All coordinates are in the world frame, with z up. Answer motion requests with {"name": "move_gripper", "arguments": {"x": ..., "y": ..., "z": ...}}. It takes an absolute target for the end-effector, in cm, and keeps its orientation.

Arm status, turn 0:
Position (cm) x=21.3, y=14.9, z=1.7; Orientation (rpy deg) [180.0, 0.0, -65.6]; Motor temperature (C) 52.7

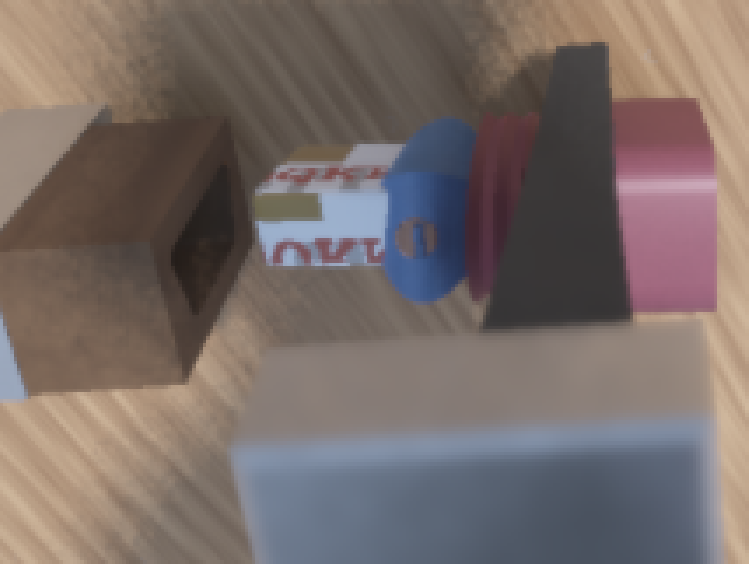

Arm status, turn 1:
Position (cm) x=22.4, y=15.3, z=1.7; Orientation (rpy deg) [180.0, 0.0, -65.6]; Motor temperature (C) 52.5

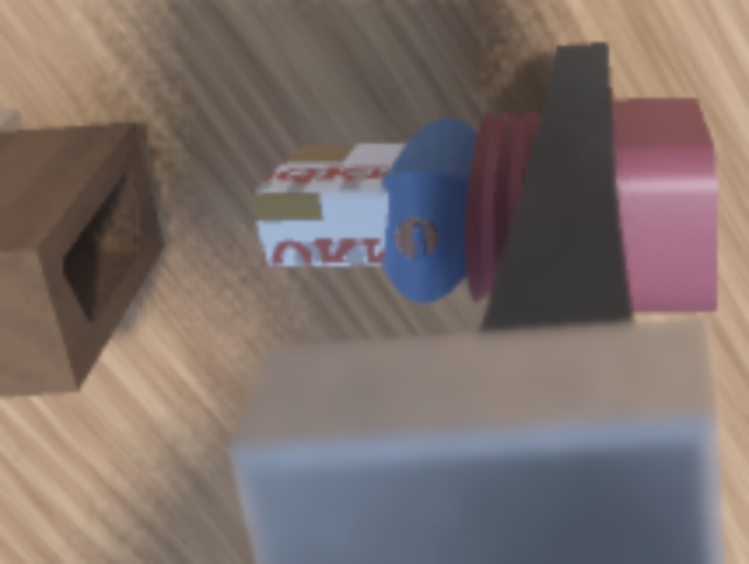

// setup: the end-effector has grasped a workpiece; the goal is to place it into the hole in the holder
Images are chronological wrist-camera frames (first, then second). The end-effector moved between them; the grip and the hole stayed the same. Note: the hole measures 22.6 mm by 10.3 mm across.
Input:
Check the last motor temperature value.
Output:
52.5 C

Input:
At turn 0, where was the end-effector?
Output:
x=21.3, y=14.9, z=1.7
